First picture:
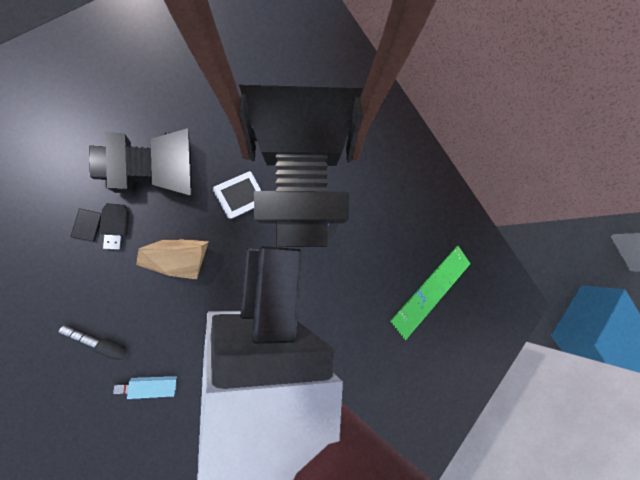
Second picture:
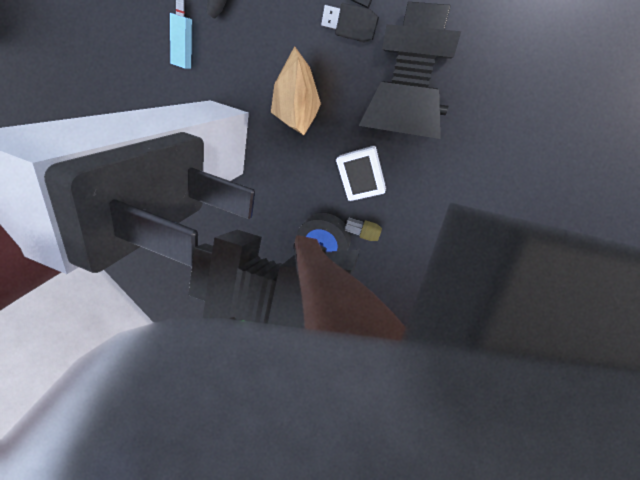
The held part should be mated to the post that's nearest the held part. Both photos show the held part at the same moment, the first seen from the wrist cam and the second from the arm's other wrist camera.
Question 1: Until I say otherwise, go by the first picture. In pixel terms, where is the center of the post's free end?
(281, 247)
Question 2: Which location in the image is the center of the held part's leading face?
(302, 246)
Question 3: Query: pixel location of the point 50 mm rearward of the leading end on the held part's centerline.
(301, 149)
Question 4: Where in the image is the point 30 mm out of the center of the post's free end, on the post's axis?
(285, 188)
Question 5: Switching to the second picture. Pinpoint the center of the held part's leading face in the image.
(196, 269)
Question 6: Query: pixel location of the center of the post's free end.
(196, 250)
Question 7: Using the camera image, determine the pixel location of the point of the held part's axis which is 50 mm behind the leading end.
(290, 300)
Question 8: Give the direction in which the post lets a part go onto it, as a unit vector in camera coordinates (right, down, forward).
[-0.93, -0.34, 0.12]
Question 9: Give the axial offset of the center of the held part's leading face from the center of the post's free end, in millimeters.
1 mm
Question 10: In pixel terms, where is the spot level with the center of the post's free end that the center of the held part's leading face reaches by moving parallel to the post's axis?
(194, 268)
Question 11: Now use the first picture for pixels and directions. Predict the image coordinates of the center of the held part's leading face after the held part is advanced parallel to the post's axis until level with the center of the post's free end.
(302, 249)
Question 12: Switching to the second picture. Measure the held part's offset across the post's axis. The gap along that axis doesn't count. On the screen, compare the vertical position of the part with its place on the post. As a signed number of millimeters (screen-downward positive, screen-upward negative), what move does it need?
-8 mm
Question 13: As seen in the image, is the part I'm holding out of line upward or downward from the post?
downward
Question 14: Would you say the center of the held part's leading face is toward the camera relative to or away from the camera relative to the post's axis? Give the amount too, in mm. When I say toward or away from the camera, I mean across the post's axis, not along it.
Away, 6 mm
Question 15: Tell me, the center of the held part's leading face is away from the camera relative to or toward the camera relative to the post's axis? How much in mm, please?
Away, 6 mm
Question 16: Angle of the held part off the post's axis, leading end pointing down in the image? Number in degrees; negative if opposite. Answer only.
+3
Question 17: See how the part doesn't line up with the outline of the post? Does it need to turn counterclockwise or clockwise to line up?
counterclockwise
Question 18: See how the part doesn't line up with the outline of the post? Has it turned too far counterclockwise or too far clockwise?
clockwise
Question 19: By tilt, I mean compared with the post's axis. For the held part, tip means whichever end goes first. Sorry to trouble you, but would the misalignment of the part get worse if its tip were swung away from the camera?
Yes
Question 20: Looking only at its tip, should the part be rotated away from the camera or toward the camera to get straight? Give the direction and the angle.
Toward the camera, 4°
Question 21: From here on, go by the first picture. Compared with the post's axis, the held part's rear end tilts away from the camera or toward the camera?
Toward
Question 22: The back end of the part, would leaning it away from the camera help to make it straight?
Yes
